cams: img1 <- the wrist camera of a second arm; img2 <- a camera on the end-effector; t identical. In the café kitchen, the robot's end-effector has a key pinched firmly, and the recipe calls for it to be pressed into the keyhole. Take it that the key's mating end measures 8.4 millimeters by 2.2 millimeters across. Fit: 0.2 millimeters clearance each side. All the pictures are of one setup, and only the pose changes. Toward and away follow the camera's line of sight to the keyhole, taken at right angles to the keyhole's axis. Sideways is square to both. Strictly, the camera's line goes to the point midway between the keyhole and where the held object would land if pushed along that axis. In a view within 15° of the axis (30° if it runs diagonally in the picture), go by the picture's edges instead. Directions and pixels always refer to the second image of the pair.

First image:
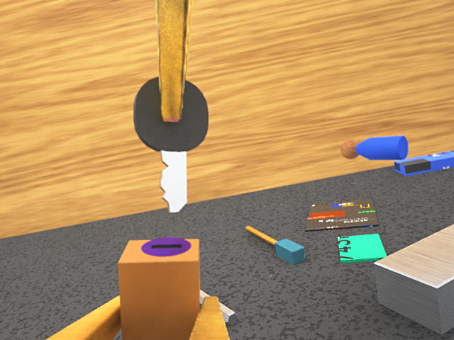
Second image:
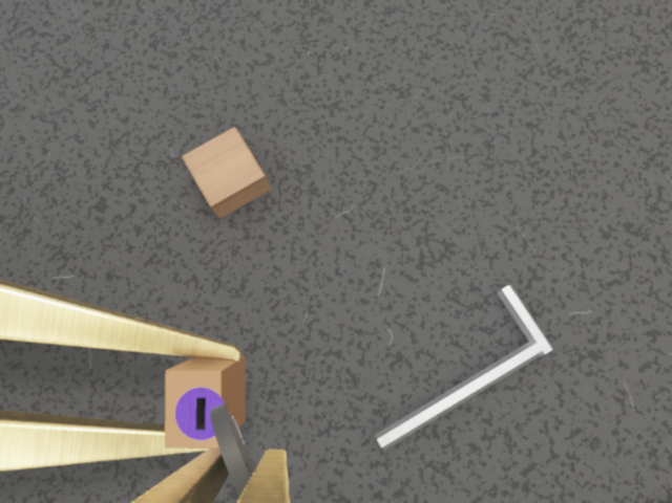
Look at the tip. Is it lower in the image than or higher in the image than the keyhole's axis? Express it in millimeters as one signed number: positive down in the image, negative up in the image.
1
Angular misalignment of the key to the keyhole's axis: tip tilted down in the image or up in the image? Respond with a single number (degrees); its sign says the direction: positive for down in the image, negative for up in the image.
0.5
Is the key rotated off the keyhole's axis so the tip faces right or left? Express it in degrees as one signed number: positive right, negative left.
-16.1
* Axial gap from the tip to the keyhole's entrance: 7 mm

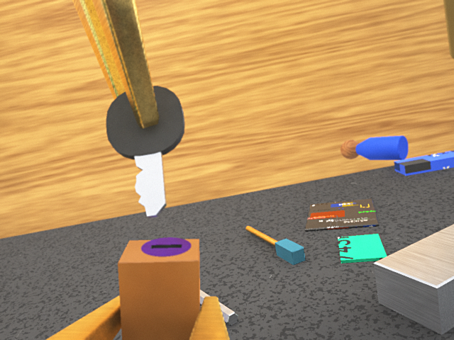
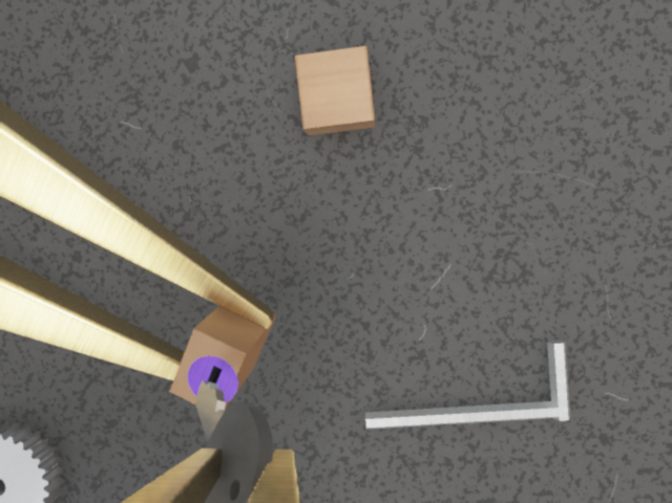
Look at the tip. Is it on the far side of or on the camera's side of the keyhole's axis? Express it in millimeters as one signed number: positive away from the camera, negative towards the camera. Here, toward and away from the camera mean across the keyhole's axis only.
-4
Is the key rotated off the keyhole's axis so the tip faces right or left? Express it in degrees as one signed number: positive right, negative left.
-29.6
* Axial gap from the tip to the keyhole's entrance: 9 mm
